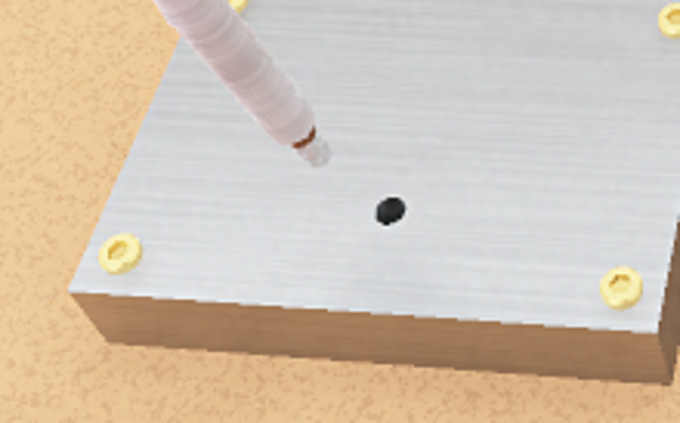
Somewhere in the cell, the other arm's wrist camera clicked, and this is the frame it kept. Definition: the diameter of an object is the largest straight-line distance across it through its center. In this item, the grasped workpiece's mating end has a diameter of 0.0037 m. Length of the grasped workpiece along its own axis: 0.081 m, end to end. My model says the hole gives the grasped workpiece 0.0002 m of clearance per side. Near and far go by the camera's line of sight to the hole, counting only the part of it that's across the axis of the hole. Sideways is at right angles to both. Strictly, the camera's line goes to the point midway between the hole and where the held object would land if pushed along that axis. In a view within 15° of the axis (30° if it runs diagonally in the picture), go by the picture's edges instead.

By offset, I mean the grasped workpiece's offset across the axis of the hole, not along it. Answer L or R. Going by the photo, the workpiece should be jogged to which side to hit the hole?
R
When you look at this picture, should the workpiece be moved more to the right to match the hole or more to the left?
right
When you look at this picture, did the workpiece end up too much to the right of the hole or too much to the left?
left
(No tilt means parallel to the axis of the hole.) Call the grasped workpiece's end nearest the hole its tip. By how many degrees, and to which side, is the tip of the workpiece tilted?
8° to the right
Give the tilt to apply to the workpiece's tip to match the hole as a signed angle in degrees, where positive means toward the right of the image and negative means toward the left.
-8°
